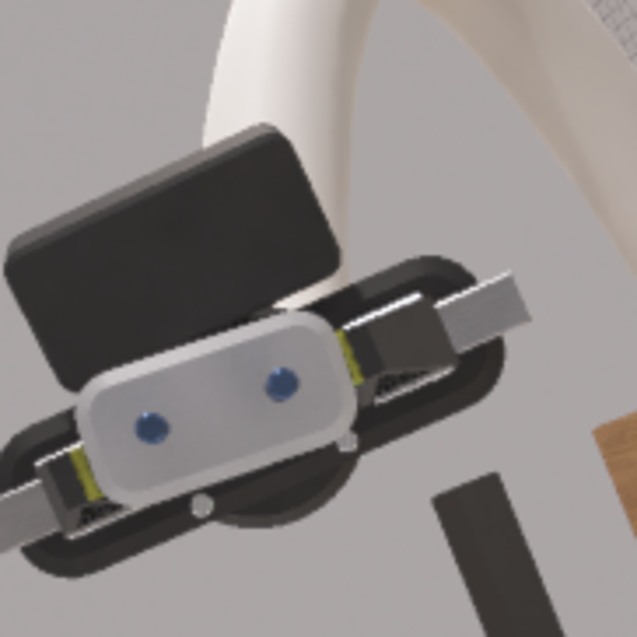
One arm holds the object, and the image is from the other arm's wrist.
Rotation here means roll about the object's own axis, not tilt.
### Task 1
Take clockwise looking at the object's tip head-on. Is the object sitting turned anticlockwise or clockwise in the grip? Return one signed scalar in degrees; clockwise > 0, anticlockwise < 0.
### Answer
5
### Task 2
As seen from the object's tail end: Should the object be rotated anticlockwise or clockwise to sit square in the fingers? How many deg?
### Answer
Clockwise, 5°
